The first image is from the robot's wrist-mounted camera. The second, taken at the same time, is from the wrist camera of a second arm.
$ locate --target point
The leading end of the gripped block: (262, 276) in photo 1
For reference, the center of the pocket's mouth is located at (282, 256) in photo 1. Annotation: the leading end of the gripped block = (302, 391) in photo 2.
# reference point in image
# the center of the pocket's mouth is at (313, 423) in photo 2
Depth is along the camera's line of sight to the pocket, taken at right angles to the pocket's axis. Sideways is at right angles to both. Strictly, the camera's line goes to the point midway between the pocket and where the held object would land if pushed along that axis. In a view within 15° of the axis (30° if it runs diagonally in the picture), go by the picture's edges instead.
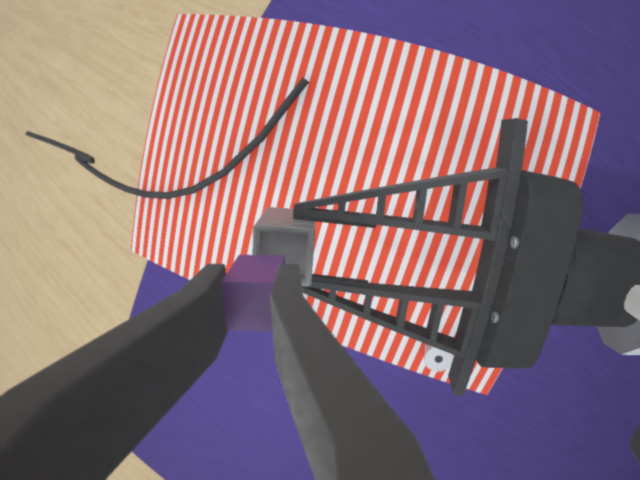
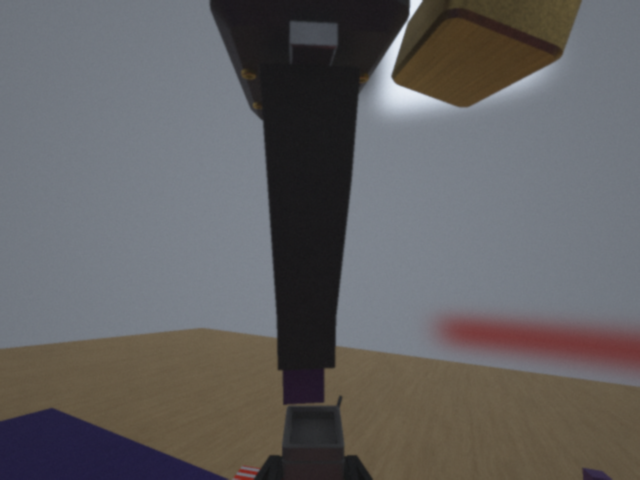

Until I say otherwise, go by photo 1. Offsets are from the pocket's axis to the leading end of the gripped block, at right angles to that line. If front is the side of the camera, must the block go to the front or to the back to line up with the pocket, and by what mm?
To the front, 6.2 mm.
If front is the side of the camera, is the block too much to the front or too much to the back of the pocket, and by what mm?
Too much to the back, 6.2 mm.
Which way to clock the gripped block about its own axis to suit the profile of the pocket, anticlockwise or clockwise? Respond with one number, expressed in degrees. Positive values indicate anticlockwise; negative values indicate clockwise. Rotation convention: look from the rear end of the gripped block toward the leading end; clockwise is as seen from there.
-5
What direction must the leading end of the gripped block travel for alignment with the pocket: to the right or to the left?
right
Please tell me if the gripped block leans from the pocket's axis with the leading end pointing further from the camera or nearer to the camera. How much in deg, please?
0 degrees
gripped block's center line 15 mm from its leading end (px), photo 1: (256, 293)
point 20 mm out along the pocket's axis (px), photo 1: (276, 275)
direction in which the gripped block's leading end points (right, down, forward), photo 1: [0.00, -0.29, 0.96]
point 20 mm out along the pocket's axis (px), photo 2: (313, 380)
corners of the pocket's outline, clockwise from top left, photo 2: (292, 408), (333, 408), (337, 441), (289, 441)
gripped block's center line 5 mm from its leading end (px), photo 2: (302, 380)
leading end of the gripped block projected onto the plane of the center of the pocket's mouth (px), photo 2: (302, 413)
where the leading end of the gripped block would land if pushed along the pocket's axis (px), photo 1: (266, 266)
